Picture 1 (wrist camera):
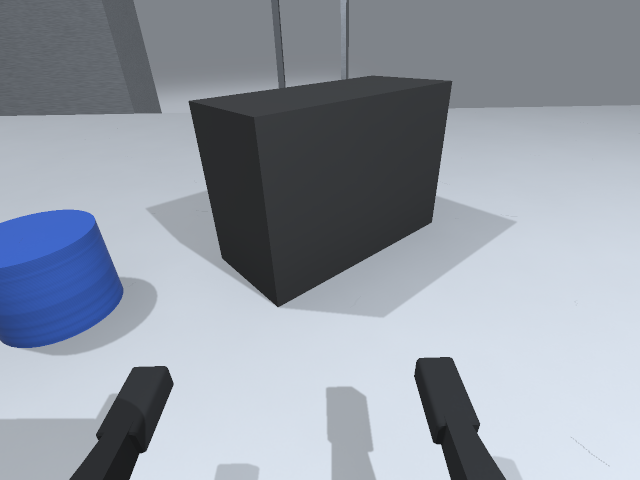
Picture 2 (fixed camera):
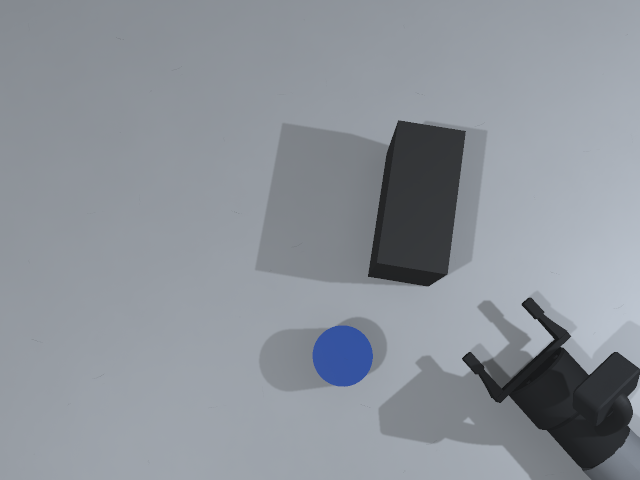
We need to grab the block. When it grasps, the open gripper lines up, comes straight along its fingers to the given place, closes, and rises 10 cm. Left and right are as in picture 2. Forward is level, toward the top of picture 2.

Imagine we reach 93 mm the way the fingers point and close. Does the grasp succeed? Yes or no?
No
